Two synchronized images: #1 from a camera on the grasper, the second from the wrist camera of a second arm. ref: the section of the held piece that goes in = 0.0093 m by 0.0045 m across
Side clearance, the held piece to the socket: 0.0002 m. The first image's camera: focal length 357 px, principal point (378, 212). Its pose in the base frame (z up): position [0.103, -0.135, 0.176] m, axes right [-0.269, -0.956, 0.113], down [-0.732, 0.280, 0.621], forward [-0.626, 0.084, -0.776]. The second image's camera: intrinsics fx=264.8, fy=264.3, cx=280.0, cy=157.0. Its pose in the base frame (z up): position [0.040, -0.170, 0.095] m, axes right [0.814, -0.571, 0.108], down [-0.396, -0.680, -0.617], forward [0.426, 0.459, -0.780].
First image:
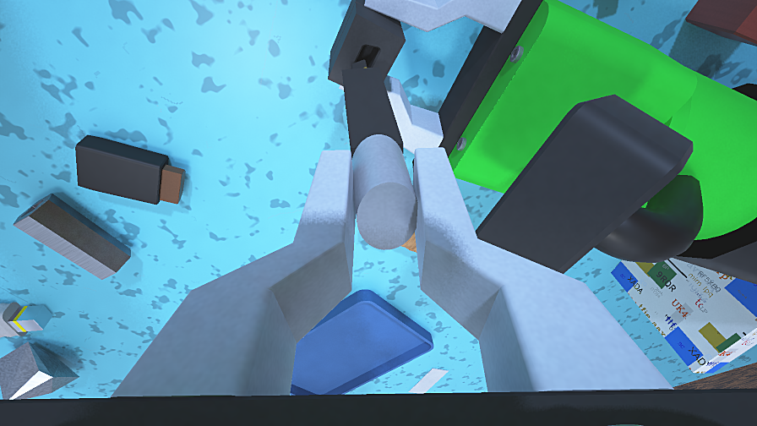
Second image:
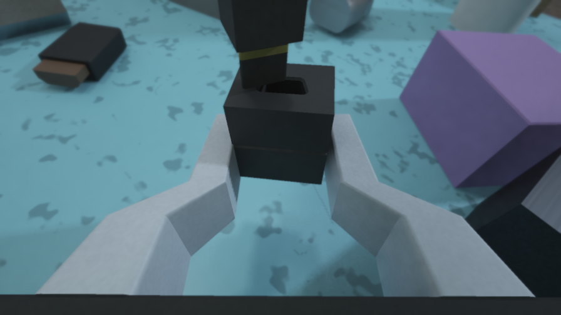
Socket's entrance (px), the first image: (365, 60)
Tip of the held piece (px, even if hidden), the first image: (359, 74)
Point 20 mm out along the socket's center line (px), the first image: (367, 91)
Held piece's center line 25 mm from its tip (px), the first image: (366, 113)
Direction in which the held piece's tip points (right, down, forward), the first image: [-0.12, -0.68, 0.73]
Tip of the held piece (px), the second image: (261, 78)
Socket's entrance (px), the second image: (283, 84)
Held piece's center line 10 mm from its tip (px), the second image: (260, 30)
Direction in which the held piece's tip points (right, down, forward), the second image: [-0.04, 0.60, 0.80]
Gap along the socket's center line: 1 mm
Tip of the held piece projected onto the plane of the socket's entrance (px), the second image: (261, 82)
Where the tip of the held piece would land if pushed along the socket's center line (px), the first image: (359, 73)
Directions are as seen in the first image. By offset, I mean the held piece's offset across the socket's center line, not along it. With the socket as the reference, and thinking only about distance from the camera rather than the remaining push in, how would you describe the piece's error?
Further from the camera than the target
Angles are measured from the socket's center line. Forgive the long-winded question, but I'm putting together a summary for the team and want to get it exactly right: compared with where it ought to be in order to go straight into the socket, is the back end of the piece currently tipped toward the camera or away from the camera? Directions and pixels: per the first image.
Toward
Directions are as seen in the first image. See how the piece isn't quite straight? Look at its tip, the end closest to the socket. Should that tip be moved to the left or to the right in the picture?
Right
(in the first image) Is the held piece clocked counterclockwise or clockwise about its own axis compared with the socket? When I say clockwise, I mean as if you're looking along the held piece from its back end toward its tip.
Counterclockwise
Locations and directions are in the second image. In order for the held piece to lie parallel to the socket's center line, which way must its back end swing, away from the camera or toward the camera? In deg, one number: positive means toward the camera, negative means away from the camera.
-3
